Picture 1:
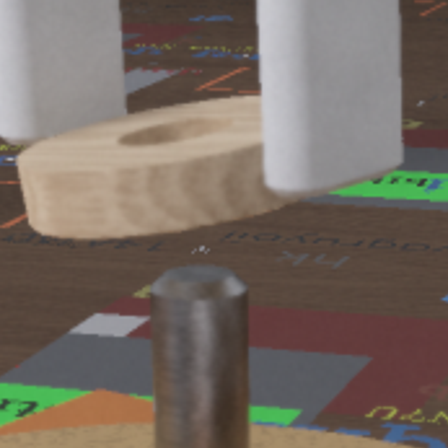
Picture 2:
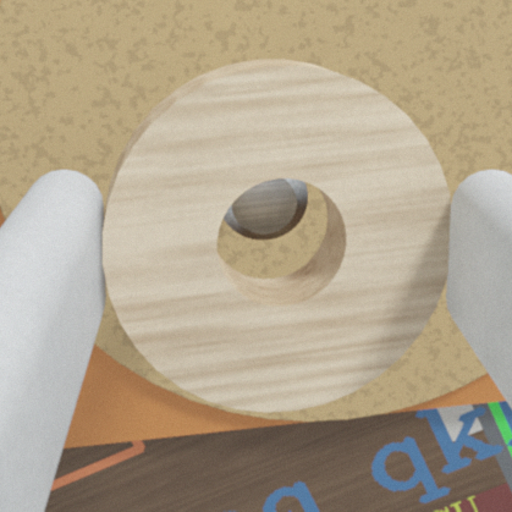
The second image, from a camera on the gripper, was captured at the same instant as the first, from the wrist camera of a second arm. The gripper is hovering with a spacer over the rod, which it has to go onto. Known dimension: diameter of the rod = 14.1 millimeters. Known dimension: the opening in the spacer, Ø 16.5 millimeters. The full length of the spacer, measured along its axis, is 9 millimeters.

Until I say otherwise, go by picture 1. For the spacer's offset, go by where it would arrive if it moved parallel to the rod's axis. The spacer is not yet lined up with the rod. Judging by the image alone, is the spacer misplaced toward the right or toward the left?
Toward the left
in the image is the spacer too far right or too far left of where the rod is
too far left
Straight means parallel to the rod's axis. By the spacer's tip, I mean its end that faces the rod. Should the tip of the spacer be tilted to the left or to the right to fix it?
The tip should be tilted to the left.
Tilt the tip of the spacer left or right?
Left
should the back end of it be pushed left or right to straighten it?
right
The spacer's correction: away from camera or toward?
Away from the camera.
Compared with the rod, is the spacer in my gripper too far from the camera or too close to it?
It's too close to the camera.
